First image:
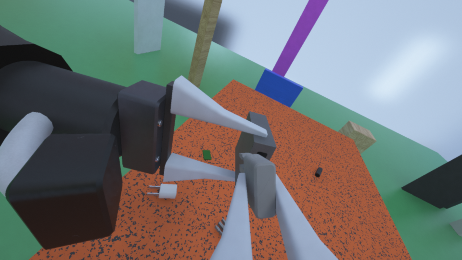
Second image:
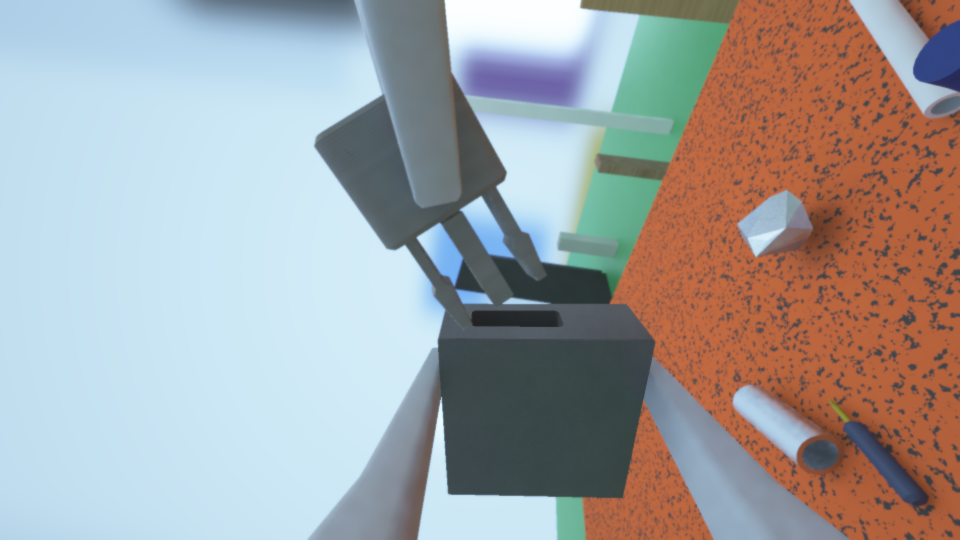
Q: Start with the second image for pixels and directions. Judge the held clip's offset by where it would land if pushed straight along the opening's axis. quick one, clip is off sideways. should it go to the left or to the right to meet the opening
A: to the right

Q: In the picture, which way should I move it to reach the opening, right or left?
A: right

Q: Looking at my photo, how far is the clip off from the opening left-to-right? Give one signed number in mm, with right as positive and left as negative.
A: -3.4 mm

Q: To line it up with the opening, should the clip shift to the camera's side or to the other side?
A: the other side

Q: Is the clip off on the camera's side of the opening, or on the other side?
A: the camera's side

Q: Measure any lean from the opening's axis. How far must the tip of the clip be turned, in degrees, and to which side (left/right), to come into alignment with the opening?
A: 30.4 degrees, left

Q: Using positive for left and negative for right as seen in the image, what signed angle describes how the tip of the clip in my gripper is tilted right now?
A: -30.4°

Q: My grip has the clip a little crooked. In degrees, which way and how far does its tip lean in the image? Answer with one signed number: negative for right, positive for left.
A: -30.4°

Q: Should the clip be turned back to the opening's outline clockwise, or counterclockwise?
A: clockwise

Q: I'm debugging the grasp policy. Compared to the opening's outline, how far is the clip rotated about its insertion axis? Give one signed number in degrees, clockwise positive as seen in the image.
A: -15.4°

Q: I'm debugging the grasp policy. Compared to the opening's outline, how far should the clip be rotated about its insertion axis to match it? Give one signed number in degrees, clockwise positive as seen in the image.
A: 15.4°

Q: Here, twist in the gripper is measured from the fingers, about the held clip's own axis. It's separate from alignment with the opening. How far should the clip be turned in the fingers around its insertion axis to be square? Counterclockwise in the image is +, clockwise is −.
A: -2.2°

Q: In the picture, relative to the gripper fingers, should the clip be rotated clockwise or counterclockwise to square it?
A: It should be rotated clockwise.
